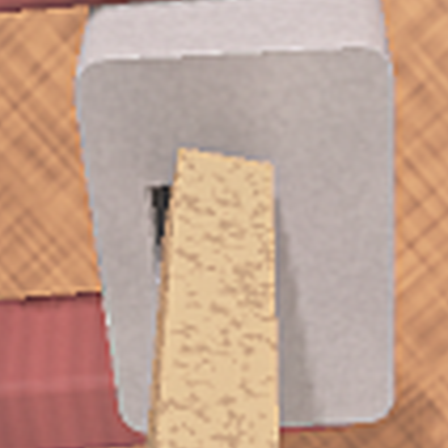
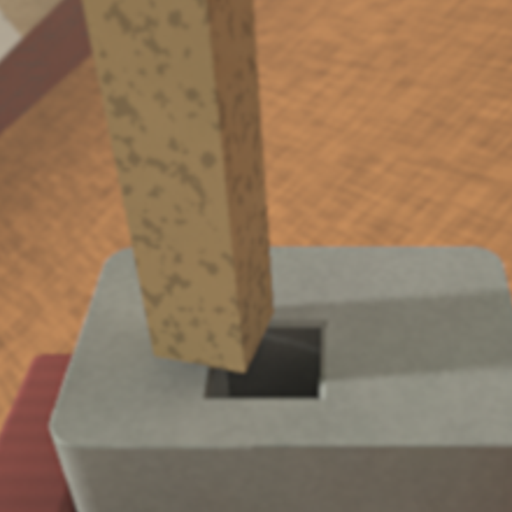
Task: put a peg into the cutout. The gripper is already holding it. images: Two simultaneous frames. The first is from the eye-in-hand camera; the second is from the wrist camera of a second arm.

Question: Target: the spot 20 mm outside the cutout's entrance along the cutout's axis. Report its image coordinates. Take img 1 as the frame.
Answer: (200, 377)
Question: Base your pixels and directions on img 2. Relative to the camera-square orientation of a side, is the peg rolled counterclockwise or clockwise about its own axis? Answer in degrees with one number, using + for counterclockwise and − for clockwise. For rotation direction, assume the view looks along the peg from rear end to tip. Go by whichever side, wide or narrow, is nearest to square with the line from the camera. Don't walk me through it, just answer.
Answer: -25.1
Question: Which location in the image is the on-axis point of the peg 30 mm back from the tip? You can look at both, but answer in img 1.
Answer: (209, 430)
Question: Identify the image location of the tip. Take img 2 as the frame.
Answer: (216, 334)
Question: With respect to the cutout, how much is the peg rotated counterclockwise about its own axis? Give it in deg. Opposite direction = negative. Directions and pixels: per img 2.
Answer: -14.4
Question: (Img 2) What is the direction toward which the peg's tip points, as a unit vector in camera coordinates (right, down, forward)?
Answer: [0.00, 0.74, 0.67]
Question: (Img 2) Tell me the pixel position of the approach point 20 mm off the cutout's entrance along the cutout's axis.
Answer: (249, 122)
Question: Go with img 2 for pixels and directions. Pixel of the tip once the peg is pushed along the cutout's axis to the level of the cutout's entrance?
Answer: (217, 347)
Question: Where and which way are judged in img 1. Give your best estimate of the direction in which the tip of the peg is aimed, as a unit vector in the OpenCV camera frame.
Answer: [-0.02, -0.62, 0.79]
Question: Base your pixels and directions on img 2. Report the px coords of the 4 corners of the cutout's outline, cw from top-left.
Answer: (220, 323), (321, 323), (320, 395), (209, 395)
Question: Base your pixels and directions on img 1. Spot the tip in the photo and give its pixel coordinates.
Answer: (217, 196)
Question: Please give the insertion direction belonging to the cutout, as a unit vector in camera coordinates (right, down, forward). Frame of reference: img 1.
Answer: [-0.02, -0.62, 0.79]
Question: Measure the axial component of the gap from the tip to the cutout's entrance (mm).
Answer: 1 mm
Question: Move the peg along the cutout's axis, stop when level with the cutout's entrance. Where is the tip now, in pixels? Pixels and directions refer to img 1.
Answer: (217, 187)
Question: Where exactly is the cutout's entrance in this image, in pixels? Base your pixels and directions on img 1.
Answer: (207, 232)
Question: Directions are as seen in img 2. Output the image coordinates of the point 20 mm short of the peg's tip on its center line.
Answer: (184, 93)
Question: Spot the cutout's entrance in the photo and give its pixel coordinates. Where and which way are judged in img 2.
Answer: (267, 357)
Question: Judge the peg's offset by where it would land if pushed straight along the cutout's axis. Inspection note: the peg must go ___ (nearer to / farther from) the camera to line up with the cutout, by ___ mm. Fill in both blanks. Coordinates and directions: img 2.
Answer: Nearer to, 2 mm
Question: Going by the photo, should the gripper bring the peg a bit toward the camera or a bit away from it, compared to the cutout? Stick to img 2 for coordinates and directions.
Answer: A bit toward the camera, 2 mm.
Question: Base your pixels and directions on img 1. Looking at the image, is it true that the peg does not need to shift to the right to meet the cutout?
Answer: Yes
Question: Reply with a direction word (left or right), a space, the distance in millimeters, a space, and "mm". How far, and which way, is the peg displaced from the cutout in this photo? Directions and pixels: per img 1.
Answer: right 1 mm
